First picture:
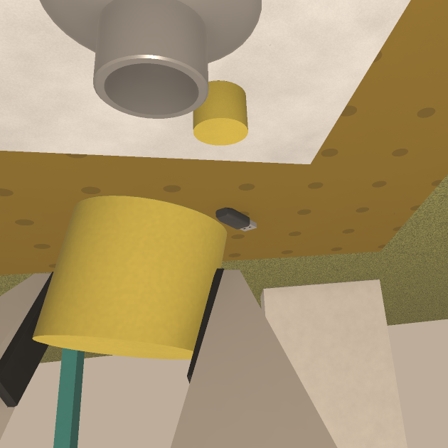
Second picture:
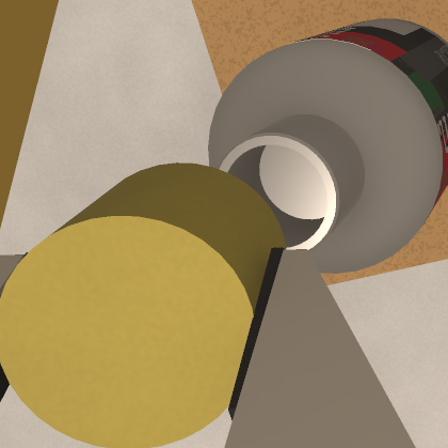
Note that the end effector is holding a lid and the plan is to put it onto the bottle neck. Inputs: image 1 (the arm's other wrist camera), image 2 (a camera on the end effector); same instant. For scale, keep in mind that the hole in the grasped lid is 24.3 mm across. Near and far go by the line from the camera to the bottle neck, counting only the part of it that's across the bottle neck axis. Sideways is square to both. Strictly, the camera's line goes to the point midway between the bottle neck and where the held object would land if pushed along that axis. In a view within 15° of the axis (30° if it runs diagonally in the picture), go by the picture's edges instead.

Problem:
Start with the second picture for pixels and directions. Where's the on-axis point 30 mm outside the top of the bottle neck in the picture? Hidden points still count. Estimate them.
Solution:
(192,261)
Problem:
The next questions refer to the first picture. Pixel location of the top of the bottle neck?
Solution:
(152,90)
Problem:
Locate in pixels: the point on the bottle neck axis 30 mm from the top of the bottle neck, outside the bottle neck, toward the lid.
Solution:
(149,221)
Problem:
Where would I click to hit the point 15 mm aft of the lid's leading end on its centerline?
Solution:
(134,302)
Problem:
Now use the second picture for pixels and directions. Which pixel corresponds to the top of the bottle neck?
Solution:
(275,197)
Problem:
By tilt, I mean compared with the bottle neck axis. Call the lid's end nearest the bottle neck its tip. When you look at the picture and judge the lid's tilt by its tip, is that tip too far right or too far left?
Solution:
The tip is too far left.
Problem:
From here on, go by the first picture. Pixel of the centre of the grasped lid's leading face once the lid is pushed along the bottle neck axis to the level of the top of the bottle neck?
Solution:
(157,91)
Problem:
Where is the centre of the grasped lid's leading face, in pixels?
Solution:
(154,222)
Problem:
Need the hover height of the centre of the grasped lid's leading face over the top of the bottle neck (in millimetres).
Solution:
30.2
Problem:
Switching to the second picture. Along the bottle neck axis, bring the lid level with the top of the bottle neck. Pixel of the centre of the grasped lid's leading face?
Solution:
(270,194)
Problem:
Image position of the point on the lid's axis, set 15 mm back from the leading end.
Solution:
(151,305)
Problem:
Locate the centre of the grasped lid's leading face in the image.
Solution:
(186,258)
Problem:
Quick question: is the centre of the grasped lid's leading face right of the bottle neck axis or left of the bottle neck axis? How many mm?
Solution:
0.7 mm left
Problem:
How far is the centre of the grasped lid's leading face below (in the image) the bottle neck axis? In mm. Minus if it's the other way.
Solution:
-0.5
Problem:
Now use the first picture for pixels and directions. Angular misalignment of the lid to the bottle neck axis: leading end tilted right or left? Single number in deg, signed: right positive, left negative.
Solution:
11
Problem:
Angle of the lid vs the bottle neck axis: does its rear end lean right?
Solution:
no
